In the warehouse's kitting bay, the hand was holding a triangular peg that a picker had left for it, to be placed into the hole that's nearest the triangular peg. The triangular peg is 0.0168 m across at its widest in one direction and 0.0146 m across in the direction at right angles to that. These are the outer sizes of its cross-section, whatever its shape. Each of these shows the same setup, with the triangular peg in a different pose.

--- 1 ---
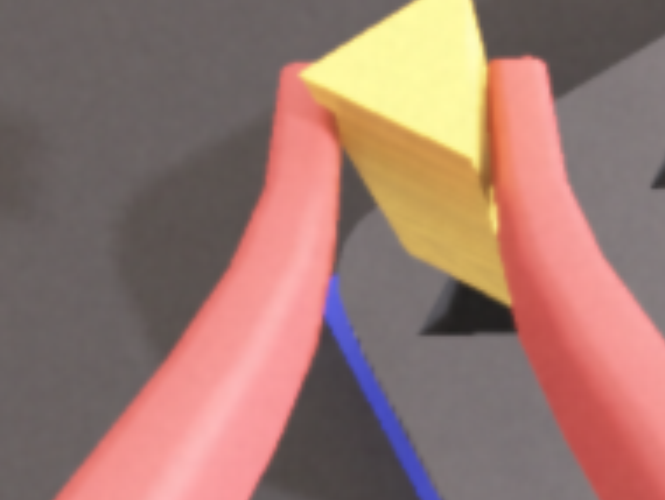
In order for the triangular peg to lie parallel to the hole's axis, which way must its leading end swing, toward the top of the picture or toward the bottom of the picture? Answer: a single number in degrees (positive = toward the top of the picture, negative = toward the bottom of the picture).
-2.7
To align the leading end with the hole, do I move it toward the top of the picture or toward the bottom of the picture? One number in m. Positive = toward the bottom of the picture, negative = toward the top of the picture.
-0.0018
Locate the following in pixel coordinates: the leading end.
(481, 247)

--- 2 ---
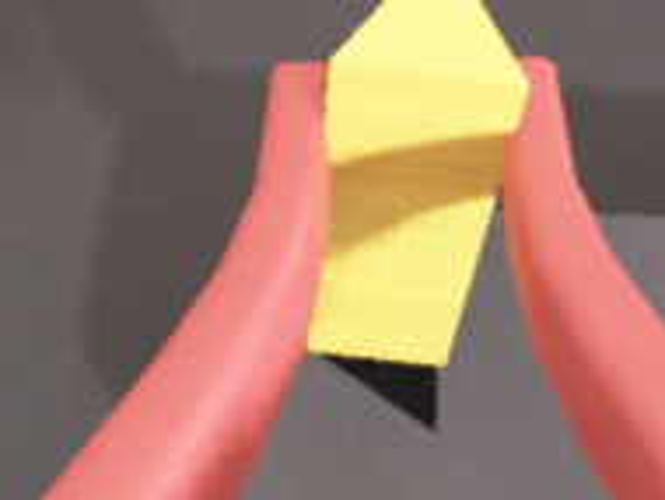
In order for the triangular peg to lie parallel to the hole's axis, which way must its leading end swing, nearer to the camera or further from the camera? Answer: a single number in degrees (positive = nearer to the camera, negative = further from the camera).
-4.3
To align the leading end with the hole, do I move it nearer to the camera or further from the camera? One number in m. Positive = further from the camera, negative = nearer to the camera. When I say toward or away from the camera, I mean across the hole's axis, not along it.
0.0004
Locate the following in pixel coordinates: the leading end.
(380, 319)
